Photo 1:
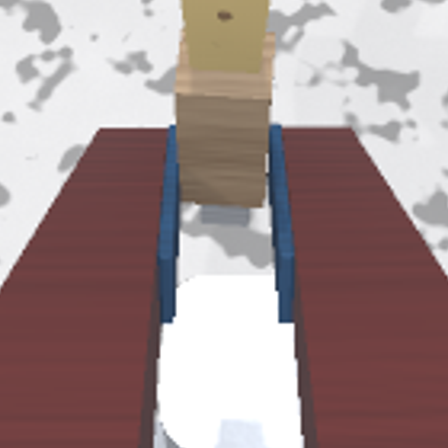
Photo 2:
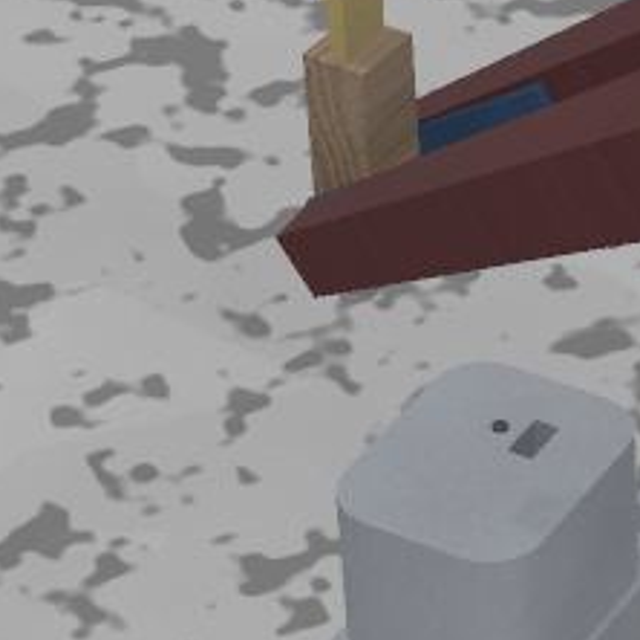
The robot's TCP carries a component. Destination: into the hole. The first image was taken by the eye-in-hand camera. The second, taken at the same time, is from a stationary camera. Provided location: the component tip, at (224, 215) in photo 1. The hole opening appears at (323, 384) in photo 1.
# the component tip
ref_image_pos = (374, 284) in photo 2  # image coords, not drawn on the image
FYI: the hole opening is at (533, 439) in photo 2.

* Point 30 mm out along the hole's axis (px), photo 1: (342, 296)
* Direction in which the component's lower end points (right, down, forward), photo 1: [-0.02, 0.50, 0.87]
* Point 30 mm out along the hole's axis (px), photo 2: (523, 230)
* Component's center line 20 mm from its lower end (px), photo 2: (364, 136)
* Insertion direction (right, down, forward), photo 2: [0.01, 0.79, 0.61]
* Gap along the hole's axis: 27 mm
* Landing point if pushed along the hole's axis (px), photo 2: (388, 475)
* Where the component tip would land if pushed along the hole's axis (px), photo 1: (226, 305)

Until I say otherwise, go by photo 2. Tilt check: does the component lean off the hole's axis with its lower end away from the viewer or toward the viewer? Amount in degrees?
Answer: 0 deg

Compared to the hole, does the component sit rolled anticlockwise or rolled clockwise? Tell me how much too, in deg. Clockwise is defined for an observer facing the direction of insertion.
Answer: 3 deg clockwise

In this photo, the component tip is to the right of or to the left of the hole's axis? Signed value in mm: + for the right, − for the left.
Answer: -17

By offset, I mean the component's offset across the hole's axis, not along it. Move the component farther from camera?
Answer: Yes

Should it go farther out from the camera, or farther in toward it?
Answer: Farther out from the camera, 5 mm.
